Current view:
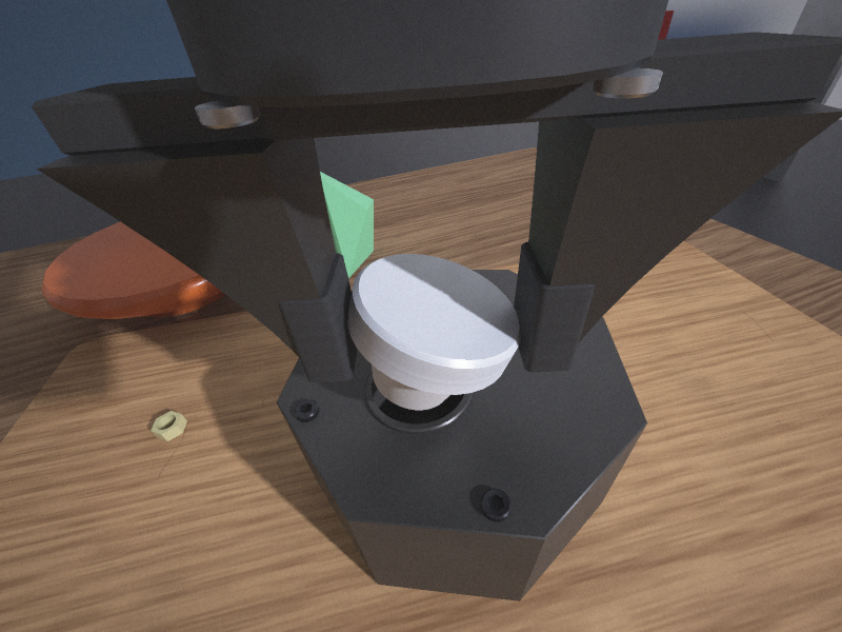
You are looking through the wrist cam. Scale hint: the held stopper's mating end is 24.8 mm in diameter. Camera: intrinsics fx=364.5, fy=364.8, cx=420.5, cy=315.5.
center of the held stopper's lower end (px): [412, 376]
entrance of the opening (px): [418, 382]
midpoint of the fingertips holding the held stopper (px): [436, 350]
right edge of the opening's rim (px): [465, 377]
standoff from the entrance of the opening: 9.9 mm
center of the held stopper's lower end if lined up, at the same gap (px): [415, 357]
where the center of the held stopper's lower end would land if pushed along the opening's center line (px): [415, 402]
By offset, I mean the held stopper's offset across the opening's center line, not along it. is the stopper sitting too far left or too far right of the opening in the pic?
too far left
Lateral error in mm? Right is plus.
-1.4 mm
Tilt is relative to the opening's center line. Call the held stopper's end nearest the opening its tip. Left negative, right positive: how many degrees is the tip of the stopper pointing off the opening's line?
-19°
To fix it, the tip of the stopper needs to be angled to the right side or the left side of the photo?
It needs to be angled to the right side.
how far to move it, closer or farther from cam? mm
farther, 6.2 mm
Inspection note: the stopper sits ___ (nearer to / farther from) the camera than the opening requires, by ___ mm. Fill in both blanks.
Nearer to, 6.2 mm
